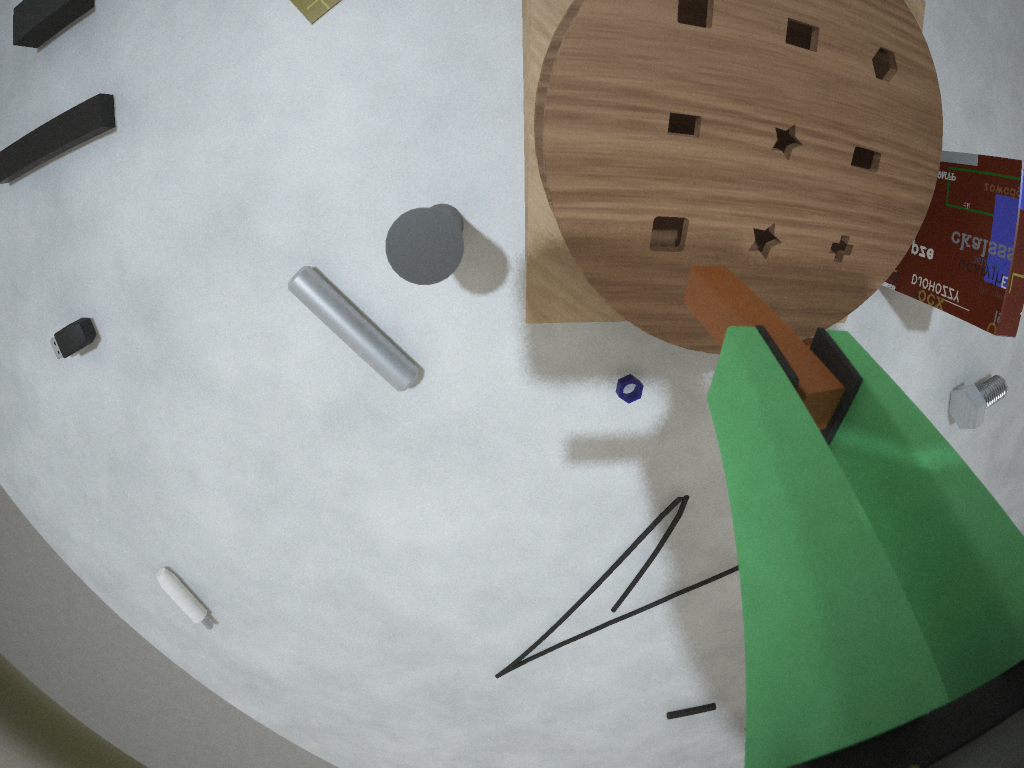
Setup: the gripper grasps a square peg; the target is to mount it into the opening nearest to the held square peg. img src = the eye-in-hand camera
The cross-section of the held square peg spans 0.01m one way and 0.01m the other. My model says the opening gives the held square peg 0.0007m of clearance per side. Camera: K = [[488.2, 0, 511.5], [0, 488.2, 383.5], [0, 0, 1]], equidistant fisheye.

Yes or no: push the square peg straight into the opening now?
No. Tilt the square peg's tail end 5.9 degrees to the left, pivoting on its leading end. Move the square peg 4 mm to the right and 2 mm toward the bottom of the picture. Then guide it straight in.
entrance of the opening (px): [669, 234]
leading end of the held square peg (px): [705, 284]
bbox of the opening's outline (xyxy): [648, 215, 689, 252]
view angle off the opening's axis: 30.4 degrees
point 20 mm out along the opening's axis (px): [694, 264]
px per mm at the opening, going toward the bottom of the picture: 3.1
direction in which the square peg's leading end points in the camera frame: [-0.17, -0.63, 0.76]
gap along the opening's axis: 35 mm
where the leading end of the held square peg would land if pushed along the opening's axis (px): [659, 228]
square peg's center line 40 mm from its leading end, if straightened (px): [786, 397]
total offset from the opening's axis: 4 mm
